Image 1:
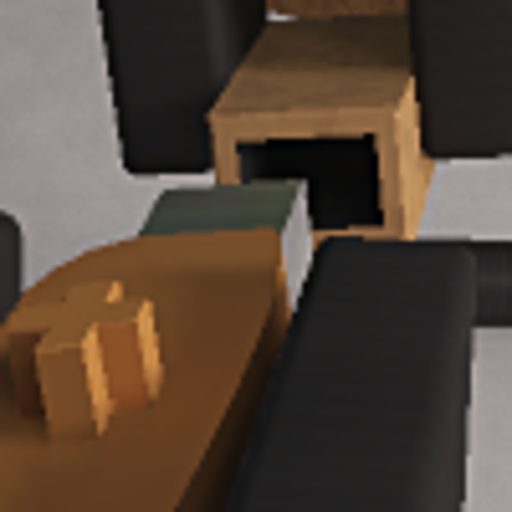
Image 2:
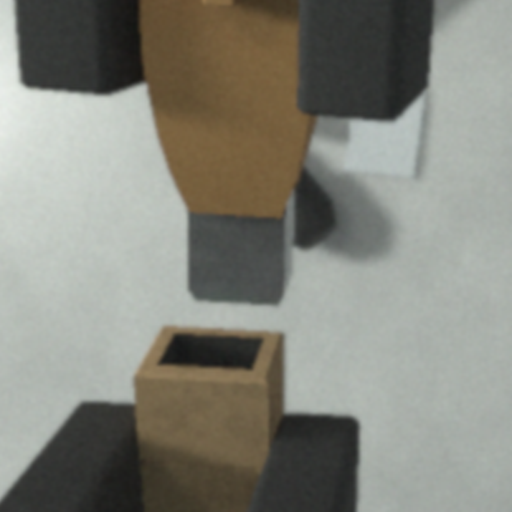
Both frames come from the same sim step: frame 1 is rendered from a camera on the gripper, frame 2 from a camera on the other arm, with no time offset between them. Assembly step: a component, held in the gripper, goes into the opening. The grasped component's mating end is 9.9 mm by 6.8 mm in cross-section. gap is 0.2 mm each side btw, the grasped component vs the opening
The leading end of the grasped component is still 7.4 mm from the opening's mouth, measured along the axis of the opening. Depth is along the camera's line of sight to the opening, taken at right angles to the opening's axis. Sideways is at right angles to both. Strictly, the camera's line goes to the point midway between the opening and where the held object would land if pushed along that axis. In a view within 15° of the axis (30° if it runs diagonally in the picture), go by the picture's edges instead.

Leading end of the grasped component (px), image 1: [242, 222]
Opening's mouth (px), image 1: [310, 184]
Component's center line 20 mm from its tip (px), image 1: [177, 372]
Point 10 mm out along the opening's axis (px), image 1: [287, 235]
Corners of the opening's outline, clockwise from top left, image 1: [235, 141], [376, 133], [384, 227], [245, 234]
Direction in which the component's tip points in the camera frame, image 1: [0.04, -0.29, 0.96]
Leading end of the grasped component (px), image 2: [242, 293]
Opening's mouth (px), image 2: [212, 350]
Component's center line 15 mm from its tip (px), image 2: [242, 157]
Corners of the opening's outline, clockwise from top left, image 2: [174, 332], [264, 337], [252, 370], [155, 365]
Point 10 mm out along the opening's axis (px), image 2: [208, 269]
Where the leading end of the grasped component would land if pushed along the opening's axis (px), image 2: [244, 353]
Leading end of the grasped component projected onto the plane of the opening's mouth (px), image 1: [262, 184]
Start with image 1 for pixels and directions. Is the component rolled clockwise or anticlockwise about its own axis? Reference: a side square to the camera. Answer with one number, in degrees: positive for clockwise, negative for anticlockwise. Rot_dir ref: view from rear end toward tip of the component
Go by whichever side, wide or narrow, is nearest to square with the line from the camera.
-29
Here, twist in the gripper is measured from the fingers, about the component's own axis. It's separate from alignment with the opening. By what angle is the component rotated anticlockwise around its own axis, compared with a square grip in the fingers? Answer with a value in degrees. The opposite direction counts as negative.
9
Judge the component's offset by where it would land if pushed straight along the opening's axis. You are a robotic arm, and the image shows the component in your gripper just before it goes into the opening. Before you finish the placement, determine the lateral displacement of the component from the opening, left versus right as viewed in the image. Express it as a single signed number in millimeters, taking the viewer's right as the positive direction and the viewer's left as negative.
-3.2 mm
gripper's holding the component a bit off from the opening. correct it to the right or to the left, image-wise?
to the right
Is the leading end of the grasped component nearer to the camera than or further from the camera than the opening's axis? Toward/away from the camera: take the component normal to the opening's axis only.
Further
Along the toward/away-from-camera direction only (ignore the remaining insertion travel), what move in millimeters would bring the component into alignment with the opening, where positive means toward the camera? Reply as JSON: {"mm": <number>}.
{"mm": 1.6}
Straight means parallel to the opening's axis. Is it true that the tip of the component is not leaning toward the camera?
No
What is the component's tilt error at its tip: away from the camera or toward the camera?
The tip is off by 5° toward the camera.
